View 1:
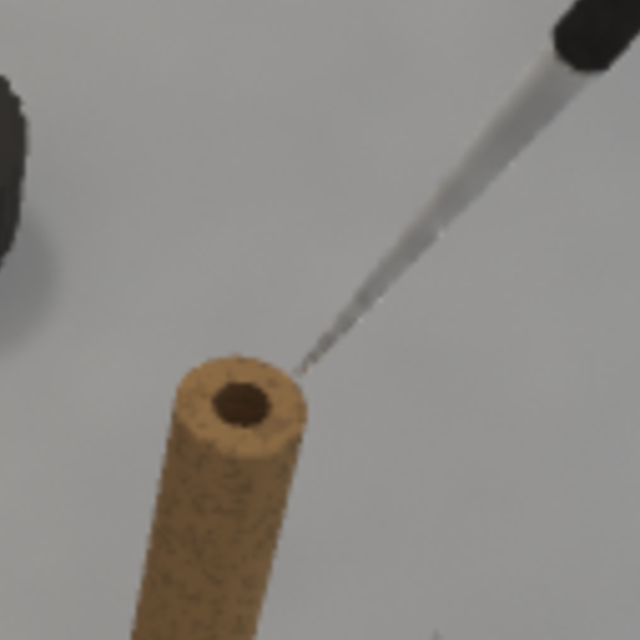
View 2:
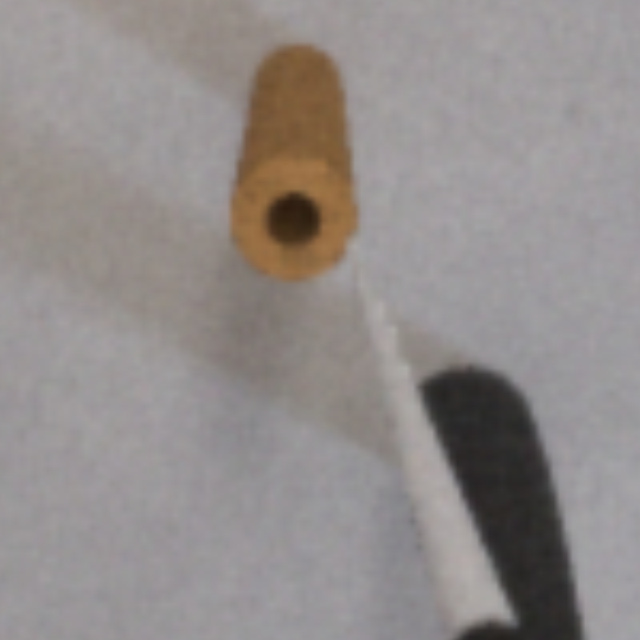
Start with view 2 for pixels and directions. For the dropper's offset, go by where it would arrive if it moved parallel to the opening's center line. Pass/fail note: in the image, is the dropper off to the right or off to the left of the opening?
Off to the right
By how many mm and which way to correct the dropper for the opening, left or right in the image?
6 mm left
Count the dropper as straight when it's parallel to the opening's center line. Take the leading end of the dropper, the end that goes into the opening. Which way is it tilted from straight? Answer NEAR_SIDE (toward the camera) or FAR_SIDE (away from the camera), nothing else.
NEAR_SIDE
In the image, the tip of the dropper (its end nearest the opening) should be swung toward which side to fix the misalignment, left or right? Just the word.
right
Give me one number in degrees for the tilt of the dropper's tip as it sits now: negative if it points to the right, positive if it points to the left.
+9°
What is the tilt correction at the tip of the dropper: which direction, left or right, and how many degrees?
Right, 9°
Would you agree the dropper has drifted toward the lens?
No
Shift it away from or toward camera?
Toward
